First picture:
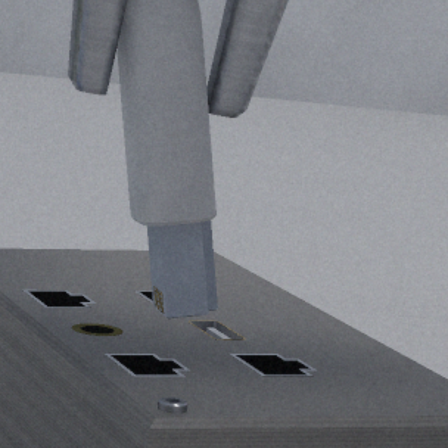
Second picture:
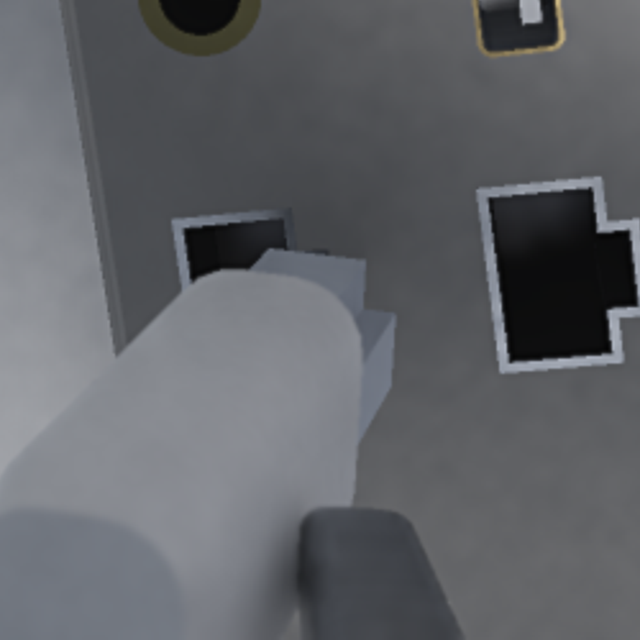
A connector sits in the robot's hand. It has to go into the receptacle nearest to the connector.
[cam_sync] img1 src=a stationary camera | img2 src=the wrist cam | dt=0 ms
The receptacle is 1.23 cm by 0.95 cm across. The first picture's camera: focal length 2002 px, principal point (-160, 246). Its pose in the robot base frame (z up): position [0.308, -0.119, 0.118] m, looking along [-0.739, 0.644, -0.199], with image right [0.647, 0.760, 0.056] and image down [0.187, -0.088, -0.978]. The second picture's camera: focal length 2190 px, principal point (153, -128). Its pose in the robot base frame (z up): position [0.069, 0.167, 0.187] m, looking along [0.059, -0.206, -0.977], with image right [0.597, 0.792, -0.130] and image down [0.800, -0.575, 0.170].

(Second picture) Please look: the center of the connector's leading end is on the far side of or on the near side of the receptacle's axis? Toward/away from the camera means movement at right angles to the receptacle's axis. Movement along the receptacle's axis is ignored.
Near side
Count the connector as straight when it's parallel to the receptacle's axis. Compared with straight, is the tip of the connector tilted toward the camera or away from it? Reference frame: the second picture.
The tip is tilted 3° away from the camera.
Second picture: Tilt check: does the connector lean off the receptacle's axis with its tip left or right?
Right
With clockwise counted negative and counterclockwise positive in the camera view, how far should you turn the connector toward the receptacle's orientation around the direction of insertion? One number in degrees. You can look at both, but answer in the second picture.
+10°
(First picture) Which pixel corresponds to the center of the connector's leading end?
(180, 311)
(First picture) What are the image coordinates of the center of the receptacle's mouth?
(144, 365)
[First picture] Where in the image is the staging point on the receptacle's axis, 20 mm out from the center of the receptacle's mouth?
(155, 242)
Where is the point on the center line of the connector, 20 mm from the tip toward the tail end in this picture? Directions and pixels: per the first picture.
(170, 187)
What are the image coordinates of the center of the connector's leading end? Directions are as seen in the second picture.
(313, 337)
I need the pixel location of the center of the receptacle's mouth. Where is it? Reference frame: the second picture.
(244, 304)
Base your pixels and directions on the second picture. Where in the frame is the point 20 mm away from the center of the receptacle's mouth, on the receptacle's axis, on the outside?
(216, 420)
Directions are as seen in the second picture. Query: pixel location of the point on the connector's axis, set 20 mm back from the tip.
(242, 434)
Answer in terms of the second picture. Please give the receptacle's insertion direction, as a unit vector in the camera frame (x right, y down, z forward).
[0.13, -0.17, 0.98]
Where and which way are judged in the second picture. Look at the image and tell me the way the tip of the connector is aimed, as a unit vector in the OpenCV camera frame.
[0.28, -0.08, 0.96]
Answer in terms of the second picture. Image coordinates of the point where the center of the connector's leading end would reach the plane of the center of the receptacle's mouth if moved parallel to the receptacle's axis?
(320, 291)
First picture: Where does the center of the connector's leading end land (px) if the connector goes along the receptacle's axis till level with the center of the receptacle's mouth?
(175, 364)
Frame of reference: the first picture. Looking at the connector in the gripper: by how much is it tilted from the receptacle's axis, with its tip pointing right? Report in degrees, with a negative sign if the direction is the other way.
10
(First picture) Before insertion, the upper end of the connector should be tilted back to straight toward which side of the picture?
Right
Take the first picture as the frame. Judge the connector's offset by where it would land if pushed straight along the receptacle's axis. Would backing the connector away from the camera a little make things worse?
Yes
